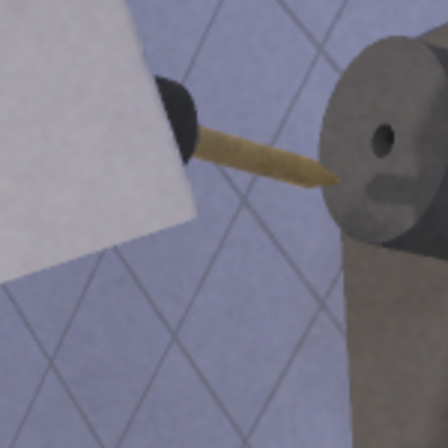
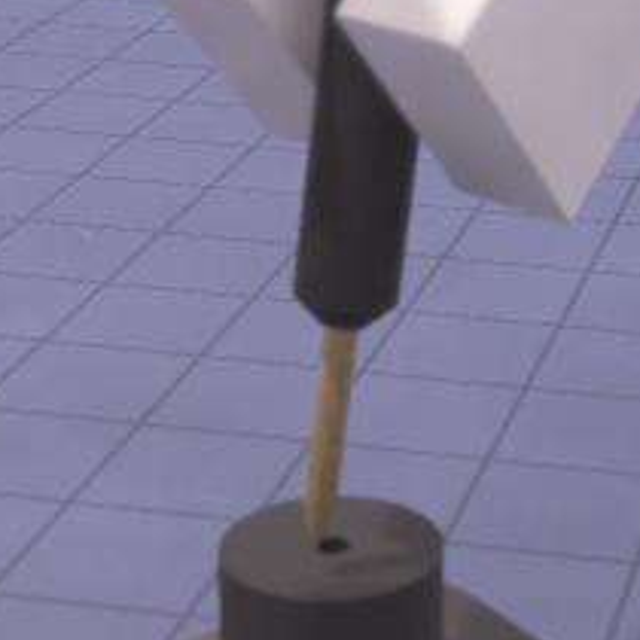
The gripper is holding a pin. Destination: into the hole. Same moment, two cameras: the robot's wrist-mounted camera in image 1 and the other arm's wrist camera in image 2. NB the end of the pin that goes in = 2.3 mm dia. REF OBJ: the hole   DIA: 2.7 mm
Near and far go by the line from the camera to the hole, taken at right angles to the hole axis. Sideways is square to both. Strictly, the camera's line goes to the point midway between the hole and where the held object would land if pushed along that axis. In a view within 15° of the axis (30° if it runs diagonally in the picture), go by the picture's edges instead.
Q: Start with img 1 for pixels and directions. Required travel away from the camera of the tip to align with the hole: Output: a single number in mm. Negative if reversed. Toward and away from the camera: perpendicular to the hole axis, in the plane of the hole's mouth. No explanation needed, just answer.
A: -2
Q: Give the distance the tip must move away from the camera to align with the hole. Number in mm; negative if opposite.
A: -2
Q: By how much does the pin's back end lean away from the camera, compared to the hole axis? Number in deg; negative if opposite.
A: -7.2
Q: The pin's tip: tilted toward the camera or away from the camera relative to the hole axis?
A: away
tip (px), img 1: (338, 181)
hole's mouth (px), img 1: (382, 140)
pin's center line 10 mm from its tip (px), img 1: (249, 156)
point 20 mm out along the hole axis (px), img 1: (175, 84)
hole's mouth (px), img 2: (331, 545)
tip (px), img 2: (314, 547)
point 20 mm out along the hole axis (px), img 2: (329, 288)
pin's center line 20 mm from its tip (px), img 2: (347, 279)
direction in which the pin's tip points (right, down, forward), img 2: [-0.15, 0.96, 0.25]
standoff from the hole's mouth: 2 mm
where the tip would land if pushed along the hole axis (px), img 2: (315, 573)
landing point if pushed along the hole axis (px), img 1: (358, 186)
